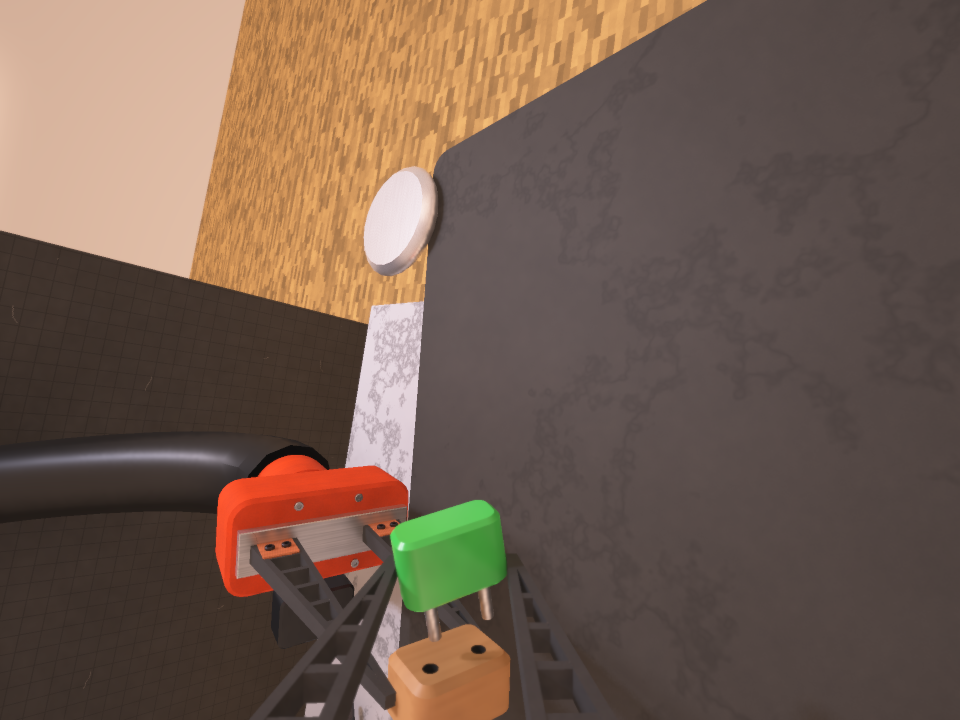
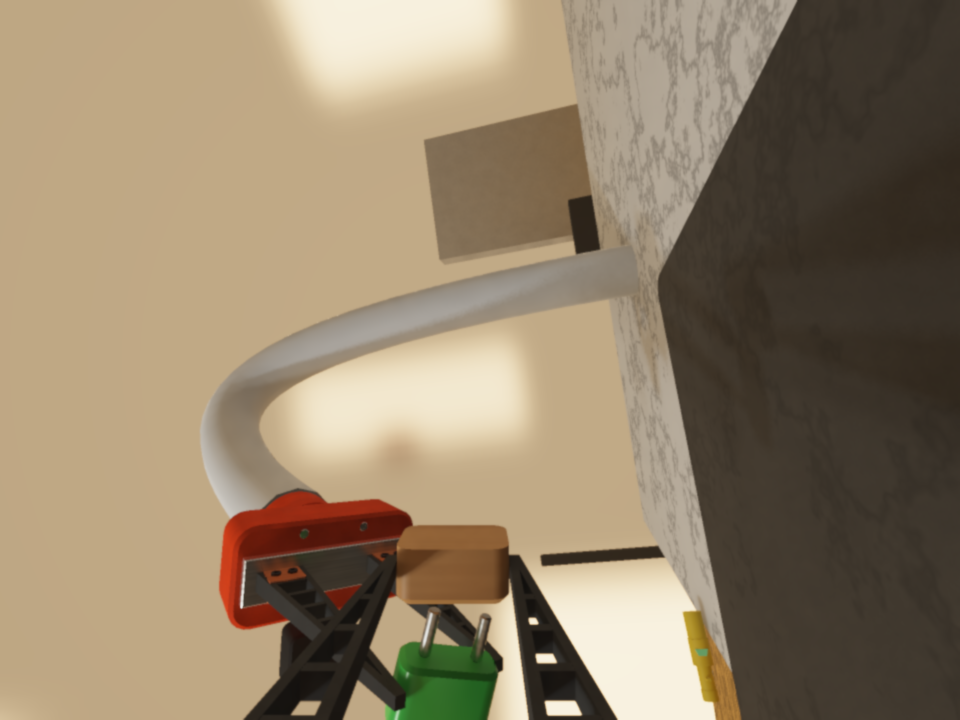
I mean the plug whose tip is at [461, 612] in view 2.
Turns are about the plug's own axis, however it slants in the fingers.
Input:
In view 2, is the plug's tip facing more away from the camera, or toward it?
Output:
toward
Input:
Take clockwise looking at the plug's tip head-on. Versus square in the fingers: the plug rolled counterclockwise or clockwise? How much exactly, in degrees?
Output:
21 deg clockwise
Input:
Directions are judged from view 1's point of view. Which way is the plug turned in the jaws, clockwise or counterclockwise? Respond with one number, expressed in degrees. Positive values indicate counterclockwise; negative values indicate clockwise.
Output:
21
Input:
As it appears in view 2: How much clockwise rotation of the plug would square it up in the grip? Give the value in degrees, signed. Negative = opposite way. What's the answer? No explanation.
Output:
-21
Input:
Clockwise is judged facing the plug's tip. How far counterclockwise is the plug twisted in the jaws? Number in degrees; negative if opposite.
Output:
-21
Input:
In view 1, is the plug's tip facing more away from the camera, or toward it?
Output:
away
